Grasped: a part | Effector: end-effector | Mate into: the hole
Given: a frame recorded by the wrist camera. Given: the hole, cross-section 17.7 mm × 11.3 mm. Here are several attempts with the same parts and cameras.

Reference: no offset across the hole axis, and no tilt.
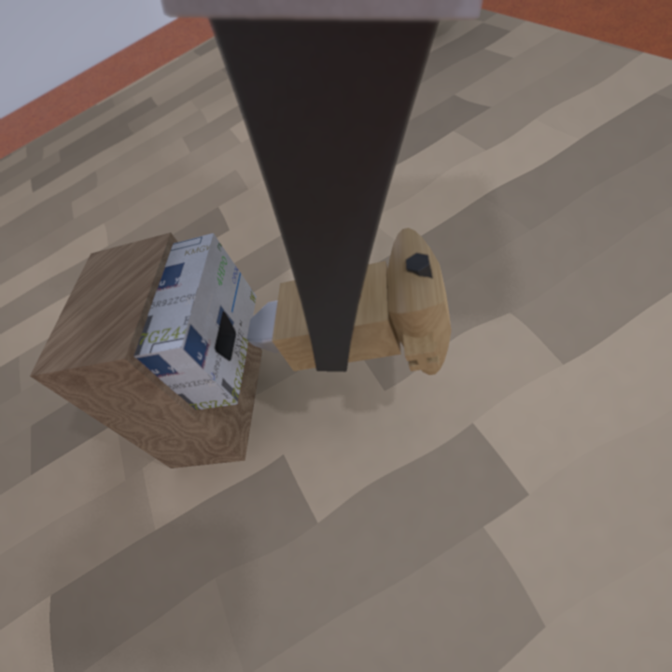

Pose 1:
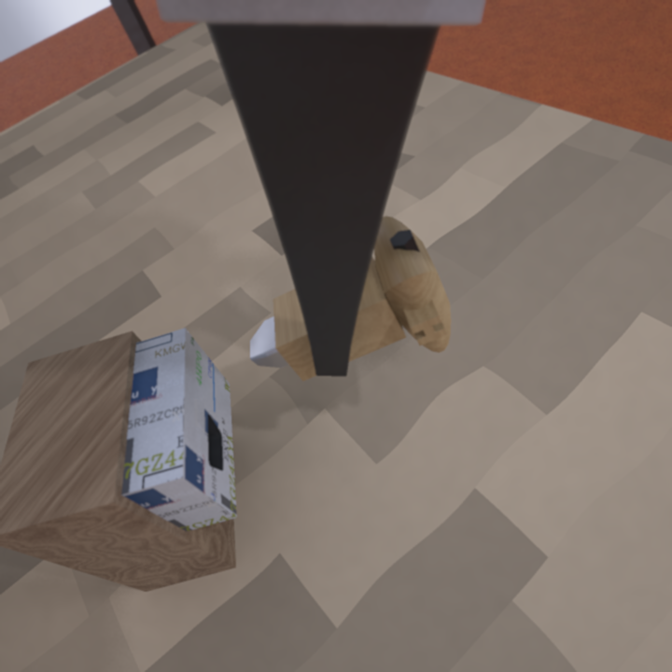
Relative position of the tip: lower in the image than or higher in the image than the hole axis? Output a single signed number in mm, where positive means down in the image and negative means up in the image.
-24.9

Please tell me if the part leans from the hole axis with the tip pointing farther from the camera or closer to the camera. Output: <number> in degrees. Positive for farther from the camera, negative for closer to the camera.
9

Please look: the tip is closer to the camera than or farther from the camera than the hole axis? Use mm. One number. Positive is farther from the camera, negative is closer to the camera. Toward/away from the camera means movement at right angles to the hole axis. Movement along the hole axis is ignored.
13.7

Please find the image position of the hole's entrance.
[215, 445]

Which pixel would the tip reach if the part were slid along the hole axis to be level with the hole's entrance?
[209, 367]

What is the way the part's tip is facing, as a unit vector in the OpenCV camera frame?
[-0.90, 0.39, 0.21]

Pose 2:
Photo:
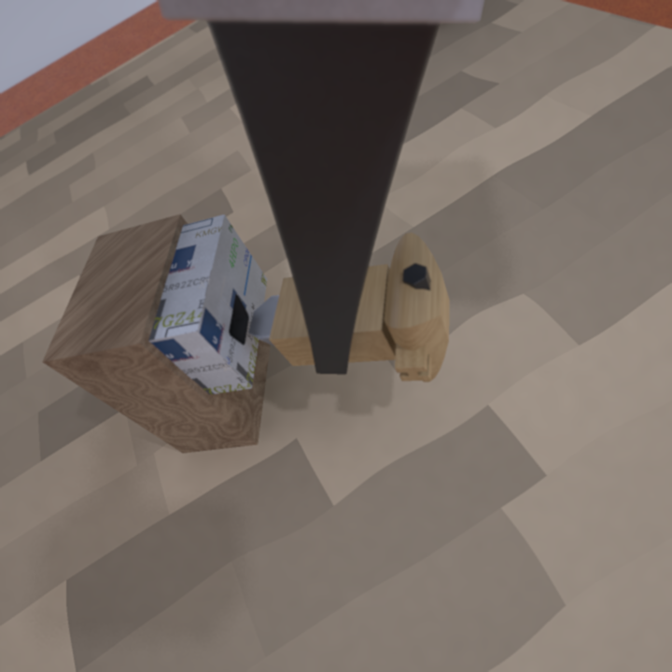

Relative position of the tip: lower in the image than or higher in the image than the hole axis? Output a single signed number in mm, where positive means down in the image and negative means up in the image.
2.3

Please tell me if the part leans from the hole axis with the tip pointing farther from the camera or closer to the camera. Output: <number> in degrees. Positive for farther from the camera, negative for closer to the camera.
6

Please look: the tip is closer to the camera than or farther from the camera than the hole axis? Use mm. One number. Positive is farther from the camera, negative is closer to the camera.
3.7

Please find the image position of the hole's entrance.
[239, 321]

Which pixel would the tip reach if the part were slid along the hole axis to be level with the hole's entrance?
[245, 327]

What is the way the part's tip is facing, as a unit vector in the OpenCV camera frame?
[-0.93, 0.08, 0.37]

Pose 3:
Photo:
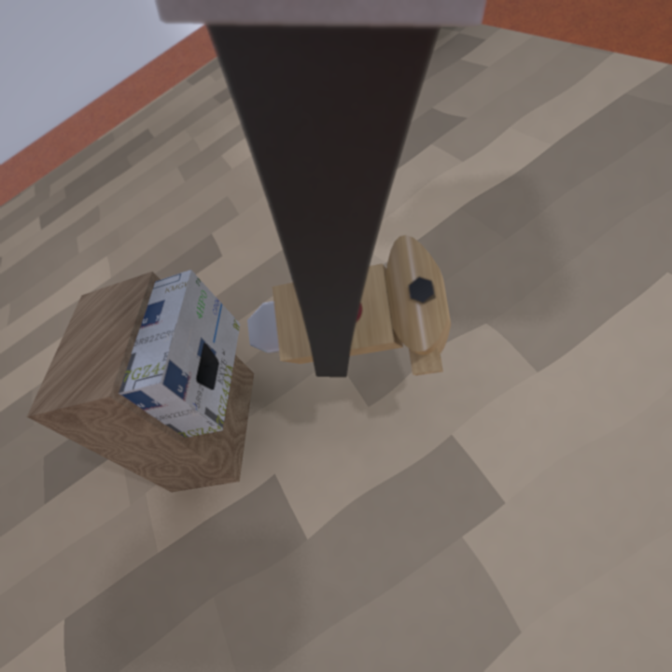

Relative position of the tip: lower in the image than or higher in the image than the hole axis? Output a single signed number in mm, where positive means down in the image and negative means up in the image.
-8.3

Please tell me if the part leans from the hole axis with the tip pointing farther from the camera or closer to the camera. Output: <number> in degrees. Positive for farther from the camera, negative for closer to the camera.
-2

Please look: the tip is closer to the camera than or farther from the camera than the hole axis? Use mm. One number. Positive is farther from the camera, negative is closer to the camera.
-4.9

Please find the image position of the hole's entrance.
[208, 368]

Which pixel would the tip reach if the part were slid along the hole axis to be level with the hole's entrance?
[195, 348]

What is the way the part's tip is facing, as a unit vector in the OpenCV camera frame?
[-0.95, 0.17, 0.27]

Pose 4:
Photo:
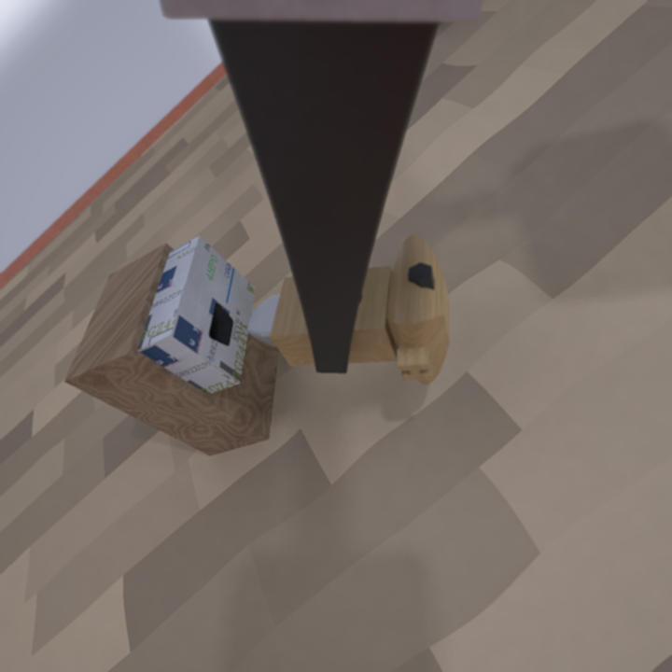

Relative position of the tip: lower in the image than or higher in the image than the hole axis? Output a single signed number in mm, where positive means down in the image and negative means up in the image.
4.1

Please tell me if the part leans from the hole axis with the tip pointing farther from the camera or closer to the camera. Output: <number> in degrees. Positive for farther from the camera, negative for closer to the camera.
-4

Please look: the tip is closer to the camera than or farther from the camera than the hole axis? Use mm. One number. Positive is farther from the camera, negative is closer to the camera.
-12.1

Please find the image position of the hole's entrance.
[222, 326]

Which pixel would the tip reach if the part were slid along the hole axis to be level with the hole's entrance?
[207, 343]

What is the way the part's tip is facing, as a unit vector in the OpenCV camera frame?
[-0.95, 0.07, 0.32]

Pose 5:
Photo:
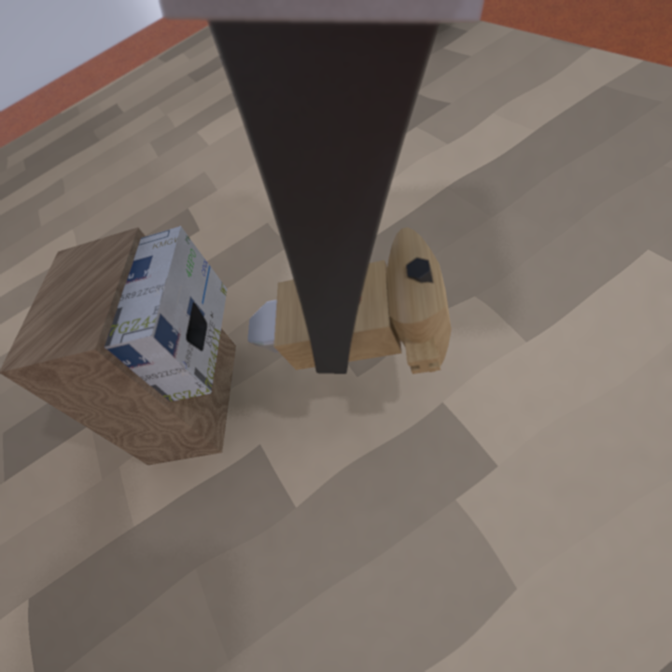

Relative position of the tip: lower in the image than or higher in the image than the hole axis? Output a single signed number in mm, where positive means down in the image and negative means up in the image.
5.9

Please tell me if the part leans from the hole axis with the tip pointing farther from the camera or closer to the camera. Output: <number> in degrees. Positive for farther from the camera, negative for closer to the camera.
3

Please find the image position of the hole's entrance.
[197, 328]

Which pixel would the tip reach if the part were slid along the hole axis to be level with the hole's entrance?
[200, 345]

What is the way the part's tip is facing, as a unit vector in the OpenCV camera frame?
[-0.95, 0.17, 0.27]

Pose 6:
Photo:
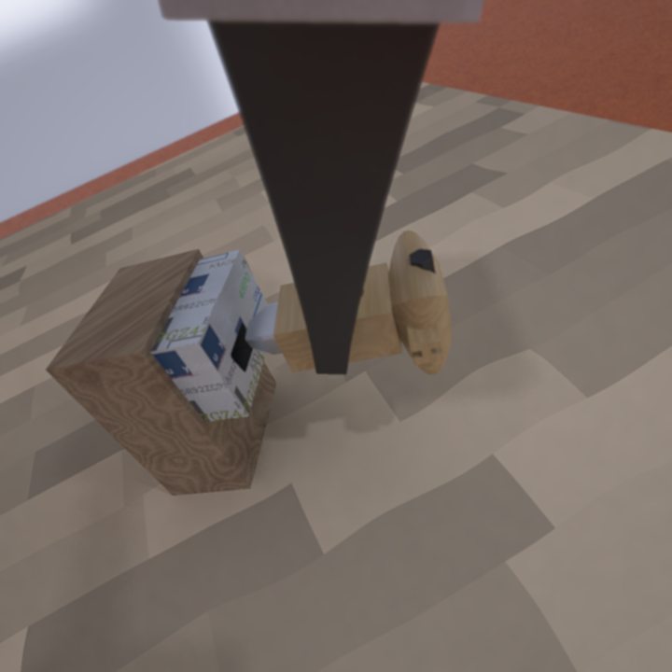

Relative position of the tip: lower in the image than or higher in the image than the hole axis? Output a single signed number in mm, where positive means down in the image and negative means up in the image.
-4.2

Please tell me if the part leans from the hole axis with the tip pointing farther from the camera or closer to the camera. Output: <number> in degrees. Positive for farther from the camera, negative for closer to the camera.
-5

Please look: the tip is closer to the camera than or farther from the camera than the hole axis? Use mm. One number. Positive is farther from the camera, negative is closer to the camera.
-3.5

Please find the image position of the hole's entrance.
[243, 349]

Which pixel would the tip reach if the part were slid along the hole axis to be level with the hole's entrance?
[236, 337]

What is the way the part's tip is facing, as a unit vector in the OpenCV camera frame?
[-0.96, 0.18, 0.19]

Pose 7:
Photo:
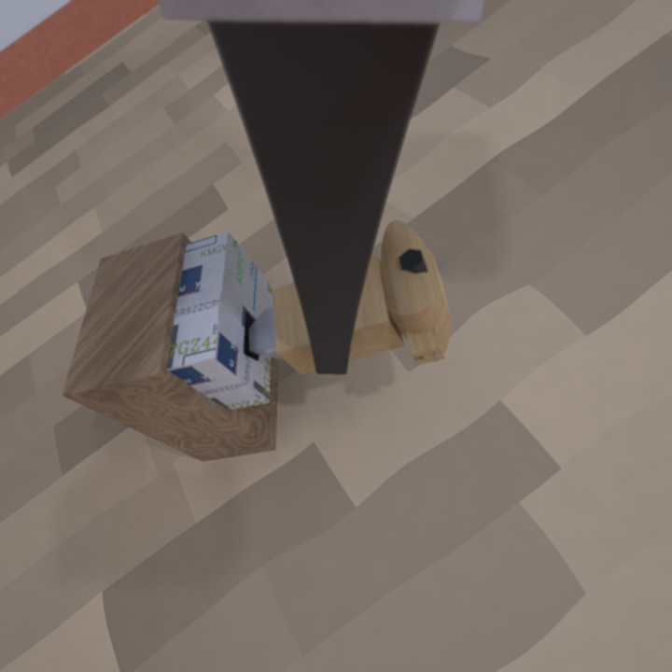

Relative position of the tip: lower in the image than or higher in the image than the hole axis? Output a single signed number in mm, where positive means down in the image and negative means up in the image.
1.4

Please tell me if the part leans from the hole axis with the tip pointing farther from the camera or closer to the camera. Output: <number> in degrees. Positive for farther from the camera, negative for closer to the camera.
0

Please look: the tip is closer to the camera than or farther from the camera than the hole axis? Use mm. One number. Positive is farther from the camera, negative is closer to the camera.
-1.1

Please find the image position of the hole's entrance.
[252, 338]

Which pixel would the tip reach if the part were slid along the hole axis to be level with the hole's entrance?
[251, 342]

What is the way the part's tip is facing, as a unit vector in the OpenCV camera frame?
[-0.92, 0.27, 0.28]
